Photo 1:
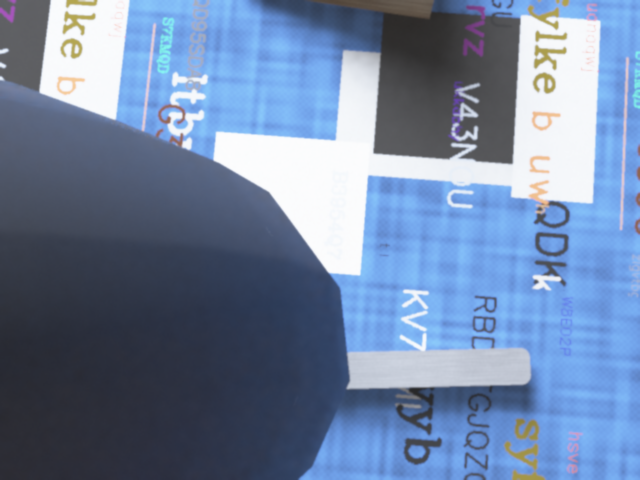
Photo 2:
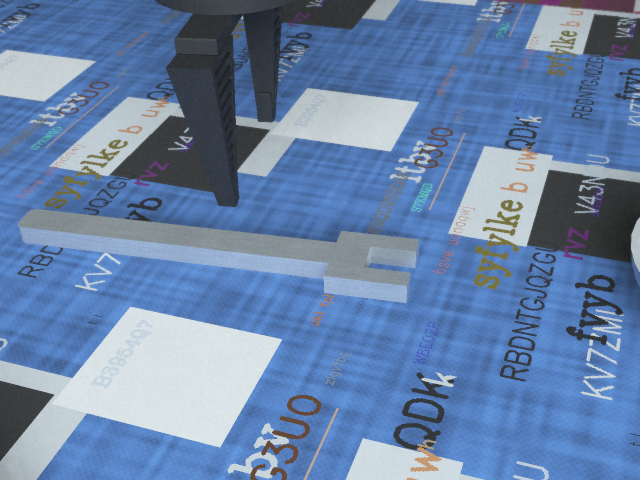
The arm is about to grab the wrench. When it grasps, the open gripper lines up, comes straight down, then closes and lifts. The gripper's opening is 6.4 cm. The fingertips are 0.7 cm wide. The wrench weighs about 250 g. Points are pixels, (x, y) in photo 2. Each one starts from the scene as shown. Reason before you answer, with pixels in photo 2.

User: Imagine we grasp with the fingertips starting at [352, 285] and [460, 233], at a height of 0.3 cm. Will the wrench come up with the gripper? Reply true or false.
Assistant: Way in: a finger hits the wrench at [354, 279].
Answer: false

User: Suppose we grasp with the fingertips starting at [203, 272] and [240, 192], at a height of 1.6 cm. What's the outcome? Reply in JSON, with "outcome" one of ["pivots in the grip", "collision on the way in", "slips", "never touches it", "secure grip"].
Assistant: Way in: clear.
Between the pads: nothing. They close 0.7 cm short of it.
Answer: {"outcome": "never touches it"}
